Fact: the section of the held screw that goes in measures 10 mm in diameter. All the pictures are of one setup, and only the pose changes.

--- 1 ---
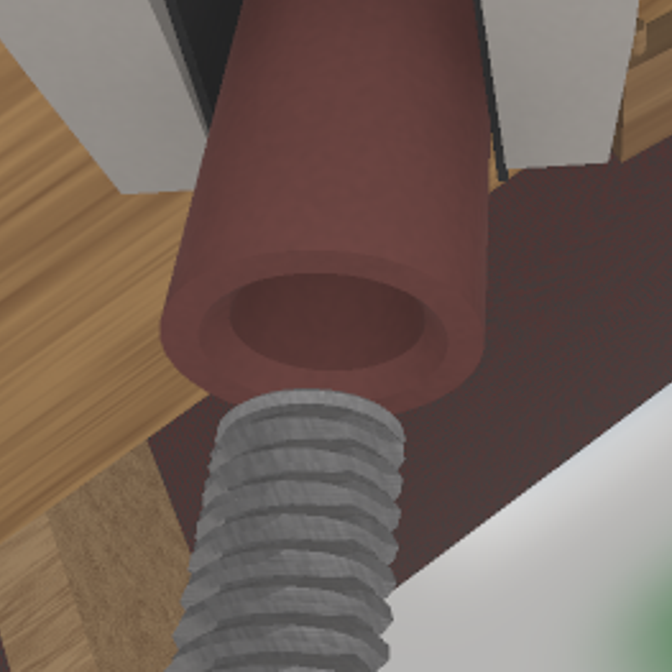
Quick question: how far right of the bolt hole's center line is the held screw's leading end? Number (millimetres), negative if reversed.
0

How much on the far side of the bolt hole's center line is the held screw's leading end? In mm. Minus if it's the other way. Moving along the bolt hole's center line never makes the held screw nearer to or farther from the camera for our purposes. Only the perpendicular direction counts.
0

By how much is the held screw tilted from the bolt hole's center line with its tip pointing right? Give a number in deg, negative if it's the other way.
0.0

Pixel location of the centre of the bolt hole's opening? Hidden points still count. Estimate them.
[325, 342]

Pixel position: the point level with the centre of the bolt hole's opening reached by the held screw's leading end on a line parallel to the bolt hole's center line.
[325, 342]

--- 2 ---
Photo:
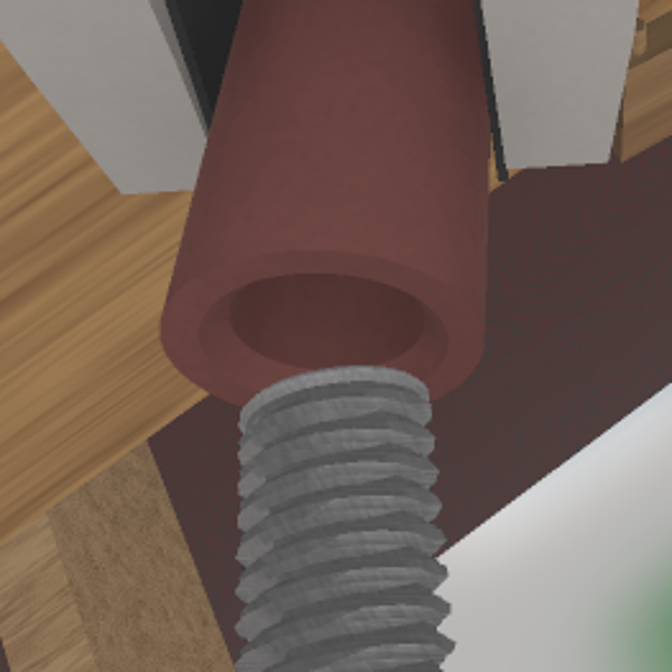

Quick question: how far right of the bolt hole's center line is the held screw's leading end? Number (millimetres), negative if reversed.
1

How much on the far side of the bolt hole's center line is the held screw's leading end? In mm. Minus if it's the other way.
-2

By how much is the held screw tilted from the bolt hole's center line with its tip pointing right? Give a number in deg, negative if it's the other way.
-9.4

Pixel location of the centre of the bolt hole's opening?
[325, 342]

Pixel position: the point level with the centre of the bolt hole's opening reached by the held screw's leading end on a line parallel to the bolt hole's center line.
[345, 327]

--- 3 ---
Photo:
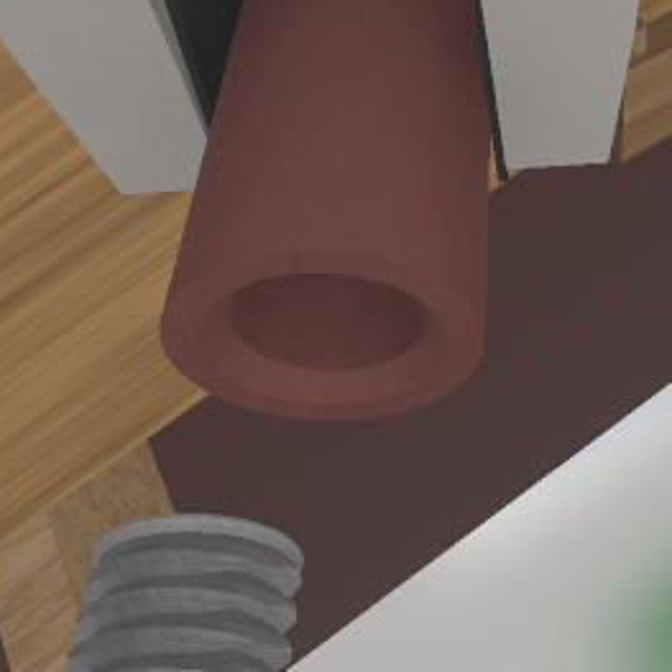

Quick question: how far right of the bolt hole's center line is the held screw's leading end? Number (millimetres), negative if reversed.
-4

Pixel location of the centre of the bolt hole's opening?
[325, 342]

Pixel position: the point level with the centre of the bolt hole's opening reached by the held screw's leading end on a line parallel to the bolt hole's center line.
[244, 339]
